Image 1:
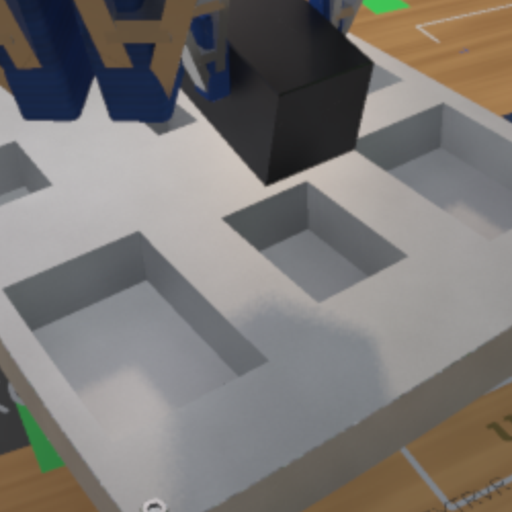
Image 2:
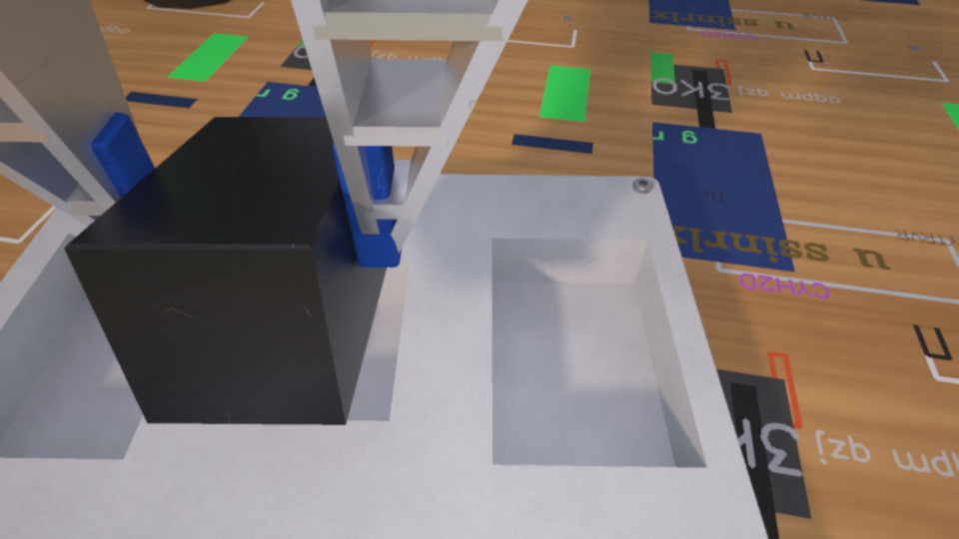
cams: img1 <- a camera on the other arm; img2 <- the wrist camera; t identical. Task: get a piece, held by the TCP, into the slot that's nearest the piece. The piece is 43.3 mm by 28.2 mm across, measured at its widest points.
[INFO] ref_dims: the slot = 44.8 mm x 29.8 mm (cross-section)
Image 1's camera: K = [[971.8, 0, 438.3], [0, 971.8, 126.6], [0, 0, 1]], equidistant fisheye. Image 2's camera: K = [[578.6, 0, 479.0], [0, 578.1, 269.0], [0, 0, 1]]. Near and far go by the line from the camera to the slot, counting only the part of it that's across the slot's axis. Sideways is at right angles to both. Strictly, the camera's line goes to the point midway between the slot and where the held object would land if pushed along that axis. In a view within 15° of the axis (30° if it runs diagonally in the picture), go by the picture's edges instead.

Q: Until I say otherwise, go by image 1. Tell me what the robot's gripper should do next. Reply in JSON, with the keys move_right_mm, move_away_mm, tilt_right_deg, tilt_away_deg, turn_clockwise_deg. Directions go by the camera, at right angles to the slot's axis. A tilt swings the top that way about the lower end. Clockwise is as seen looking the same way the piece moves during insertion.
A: {"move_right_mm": 11.5, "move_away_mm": -16.0, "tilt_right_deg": -8, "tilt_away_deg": 11, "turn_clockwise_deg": 0}
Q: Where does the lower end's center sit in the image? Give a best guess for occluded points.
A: (264, 118)
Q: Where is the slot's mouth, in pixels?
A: (312, 237)
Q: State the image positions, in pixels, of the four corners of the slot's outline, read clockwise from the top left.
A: (220, 218), (306, 180), (409, 256), (318, 303)
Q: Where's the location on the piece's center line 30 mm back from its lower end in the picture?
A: (276, 27)
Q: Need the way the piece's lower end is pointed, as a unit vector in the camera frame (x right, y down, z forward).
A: [-0.22, 0.74, 0.64]
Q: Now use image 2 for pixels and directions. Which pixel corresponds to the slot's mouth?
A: (336, 331)
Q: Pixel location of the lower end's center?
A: (290, 328)
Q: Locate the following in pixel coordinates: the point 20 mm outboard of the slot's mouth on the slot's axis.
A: (319, 273)
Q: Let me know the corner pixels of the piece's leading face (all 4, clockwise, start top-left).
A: (252, 260), (387, 261), (344, 424), (152, 423)
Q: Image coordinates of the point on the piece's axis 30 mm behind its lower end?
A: (251, 167)
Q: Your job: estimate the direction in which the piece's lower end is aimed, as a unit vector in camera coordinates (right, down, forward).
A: [0.00, 0.83, 0.56]
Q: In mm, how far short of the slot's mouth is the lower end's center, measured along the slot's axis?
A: 28 mm
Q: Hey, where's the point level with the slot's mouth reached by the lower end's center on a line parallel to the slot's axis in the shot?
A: (322, 408)
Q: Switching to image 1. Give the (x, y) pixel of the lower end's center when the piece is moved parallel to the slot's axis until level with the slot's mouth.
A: (268, 204)
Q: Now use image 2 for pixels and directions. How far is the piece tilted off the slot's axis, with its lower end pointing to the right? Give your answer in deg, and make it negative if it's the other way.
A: -5.4
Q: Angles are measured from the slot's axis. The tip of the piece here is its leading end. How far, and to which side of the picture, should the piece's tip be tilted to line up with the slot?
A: 5.4° to the right
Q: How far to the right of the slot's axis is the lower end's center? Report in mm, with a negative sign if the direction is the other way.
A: -8
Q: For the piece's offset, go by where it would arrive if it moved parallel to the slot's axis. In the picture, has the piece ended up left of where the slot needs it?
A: Yes
